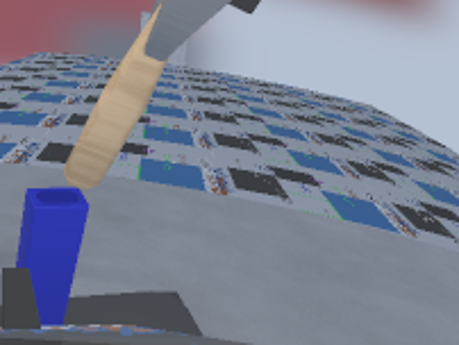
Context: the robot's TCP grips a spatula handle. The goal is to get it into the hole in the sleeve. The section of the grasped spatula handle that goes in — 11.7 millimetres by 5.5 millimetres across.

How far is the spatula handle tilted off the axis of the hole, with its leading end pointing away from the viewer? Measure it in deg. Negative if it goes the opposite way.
16

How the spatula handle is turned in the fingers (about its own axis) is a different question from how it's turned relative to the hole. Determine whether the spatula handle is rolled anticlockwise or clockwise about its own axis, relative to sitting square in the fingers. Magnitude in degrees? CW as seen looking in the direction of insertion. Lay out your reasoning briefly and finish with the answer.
Across its leading end, its midline runs from [66, 179] to [88, 187]
Square in the fingers, that would run from [66, 179] to [88, 187]
So it's rolled about 0°
Answer: 0°

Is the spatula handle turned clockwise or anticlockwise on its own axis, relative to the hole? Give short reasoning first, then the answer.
Across its leading end, its midline runs from [66, 179] to [88, 187]
Matched to the hole, that would run from [66, 182] to [88, 184]
So it's rolled about 21° clockwise
Answer: clockwise

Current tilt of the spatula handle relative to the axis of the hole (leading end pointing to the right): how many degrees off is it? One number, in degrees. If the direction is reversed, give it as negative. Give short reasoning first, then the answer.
Leading end at [77, 183]
30 mm back along its center line: [116, 113]
If it were straight, that would be at [95, 91]
The difference has a component of 24.2 px to the right
At about 3.84 px/mm, that's 24.2 / 3.84 = 6.3 mm
Its tail end leans asin(6.3 / 30) = 12° that way, so its leading end points to the left
Answer: -12
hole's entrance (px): [57, 196]
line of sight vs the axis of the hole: 58°
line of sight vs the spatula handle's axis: 45°
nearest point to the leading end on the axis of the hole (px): [60, 183]
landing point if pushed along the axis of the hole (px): [74, 196]
